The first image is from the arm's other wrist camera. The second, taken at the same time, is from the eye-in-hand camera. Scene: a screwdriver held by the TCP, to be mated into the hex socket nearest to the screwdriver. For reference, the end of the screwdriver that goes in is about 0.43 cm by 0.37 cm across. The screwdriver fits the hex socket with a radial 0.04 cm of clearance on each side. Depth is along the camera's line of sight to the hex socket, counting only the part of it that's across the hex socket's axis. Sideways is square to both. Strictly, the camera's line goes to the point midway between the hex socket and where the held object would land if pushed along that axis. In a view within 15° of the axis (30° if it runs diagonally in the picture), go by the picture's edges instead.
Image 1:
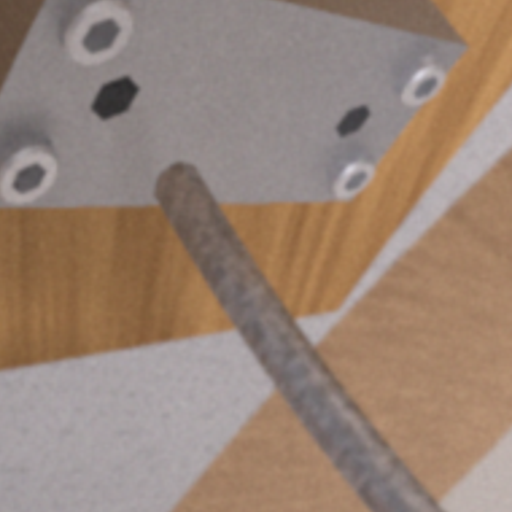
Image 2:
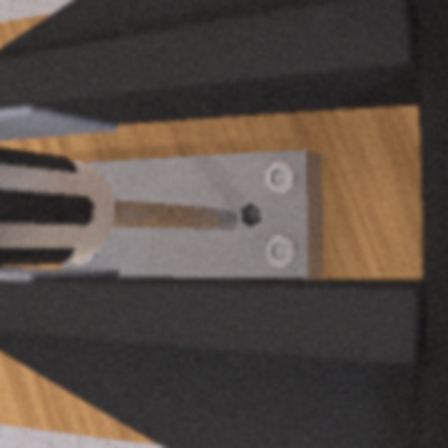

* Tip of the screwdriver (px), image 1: (172, 177)
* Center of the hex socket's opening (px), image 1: (115, 98)
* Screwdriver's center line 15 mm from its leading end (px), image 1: (262, 321)
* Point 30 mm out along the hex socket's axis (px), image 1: (285, 379)
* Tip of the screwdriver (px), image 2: (230, 219)
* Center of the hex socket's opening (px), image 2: (250, 215)
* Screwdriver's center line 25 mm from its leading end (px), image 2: (176, 216)
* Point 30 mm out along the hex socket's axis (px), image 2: (191, 210)
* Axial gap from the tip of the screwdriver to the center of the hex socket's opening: 10 mm
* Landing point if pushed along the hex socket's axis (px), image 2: (249, 220)
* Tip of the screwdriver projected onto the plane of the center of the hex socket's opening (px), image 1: (124, 88)
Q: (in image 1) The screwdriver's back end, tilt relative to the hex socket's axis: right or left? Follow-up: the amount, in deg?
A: 0.0°
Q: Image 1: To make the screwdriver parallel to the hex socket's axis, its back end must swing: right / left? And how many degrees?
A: 0.0°
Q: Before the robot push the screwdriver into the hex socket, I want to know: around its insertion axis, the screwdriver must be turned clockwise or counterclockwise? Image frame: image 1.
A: Clockwise
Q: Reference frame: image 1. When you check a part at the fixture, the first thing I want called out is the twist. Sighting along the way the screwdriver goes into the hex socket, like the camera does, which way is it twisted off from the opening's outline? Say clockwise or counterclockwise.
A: counterclockwise
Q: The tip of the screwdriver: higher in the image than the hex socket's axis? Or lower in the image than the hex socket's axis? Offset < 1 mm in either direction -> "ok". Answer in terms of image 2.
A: Lower
